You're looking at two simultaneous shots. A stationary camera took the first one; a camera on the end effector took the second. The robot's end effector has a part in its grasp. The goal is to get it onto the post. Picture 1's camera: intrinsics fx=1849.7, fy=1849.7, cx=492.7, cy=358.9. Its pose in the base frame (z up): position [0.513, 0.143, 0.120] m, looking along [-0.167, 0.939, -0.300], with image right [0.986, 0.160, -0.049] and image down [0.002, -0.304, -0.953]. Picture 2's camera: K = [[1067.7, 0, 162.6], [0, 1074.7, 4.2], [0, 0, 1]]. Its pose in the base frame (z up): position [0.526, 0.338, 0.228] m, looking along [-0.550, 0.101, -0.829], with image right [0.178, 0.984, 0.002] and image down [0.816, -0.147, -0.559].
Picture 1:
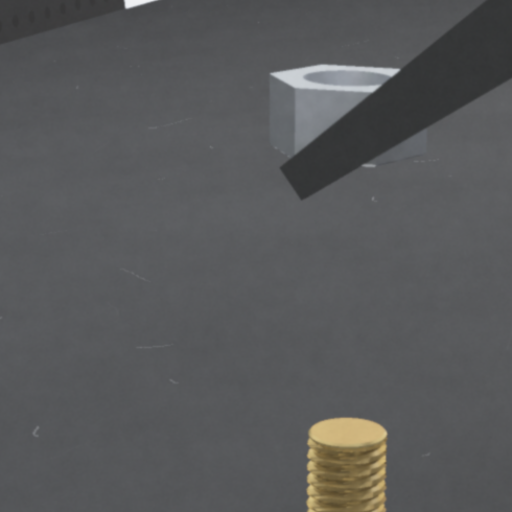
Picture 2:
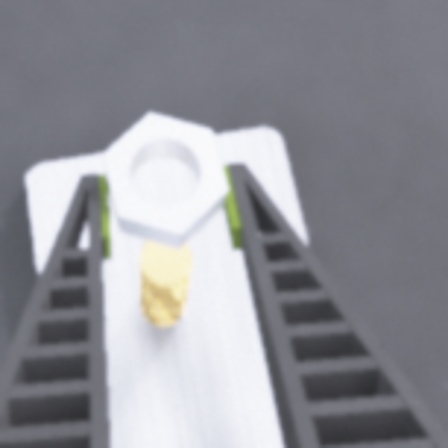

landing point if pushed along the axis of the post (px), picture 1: [342, 433]

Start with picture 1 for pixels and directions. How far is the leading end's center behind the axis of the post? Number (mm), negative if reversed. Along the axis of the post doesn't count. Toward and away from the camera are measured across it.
-1

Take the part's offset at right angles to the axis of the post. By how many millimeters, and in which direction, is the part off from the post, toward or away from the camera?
1 mm toward the camera
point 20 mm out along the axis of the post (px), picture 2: [168, 223]
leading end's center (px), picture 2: [164, 191]
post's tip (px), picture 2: [166, 257]
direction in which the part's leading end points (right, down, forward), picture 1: [-0.04, 0.95, 0.32]
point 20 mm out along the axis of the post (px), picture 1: [350, 274]
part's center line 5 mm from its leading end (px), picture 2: [164, 180]
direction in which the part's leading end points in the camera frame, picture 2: [-0.02, 0.48, 0.88]
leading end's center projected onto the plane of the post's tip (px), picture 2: [160, 256]

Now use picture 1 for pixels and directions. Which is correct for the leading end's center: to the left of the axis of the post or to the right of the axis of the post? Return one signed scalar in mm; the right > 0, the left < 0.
-1

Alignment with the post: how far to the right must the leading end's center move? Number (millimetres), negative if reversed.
1
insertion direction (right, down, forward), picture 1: [-0.04, 0.95, 0.31]
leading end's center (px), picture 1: [347, 150]
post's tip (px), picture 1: [347, 430]

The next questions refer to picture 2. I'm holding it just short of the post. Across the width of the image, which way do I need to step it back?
To the right.

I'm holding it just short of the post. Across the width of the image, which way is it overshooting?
To the left.
